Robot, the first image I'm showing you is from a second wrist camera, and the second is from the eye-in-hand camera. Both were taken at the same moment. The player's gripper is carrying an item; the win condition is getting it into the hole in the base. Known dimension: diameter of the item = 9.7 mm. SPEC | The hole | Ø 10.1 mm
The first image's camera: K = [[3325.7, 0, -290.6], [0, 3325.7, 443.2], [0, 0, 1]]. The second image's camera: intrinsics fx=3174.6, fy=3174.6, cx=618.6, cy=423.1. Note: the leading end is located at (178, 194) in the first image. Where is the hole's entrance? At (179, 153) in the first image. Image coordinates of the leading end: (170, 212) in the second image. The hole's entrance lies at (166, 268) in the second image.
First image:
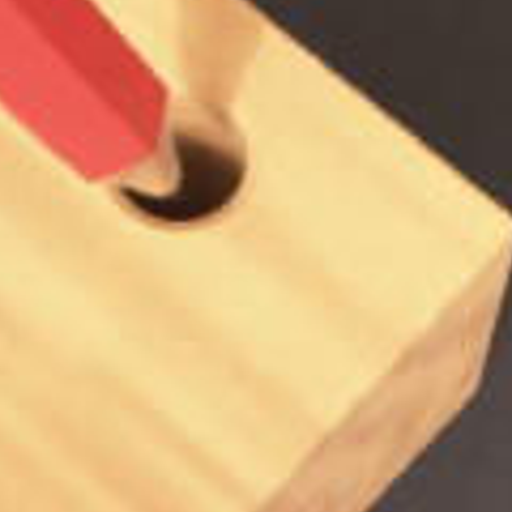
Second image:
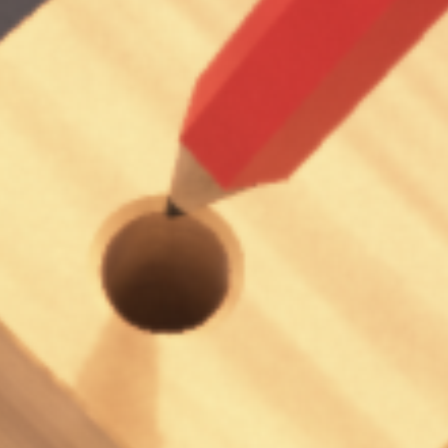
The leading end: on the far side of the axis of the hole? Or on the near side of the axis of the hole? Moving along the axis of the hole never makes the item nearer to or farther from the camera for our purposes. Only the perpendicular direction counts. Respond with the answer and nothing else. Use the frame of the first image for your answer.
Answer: Near side

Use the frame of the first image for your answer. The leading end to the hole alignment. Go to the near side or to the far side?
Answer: Far side

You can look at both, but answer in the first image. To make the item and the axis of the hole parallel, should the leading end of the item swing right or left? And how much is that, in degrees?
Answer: Left, 14°

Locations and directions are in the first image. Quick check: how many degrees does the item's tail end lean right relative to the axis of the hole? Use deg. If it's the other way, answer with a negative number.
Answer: -14
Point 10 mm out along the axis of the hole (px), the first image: (177, 109)
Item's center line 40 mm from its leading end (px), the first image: (13, 20)
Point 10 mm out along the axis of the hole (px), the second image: (168, 229)
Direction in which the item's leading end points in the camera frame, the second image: [-0.39, 0.24, 0.89]
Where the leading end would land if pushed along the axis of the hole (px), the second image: (170, 221)
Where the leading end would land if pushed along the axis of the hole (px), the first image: (178, 203)

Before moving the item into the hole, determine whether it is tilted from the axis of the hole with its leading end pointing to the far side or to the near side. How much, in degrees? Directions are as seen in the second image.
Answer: Near side, 1°

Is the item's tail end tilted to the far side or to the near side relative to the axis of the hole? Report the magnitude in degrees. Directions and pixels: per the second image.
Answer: Far side, 1°
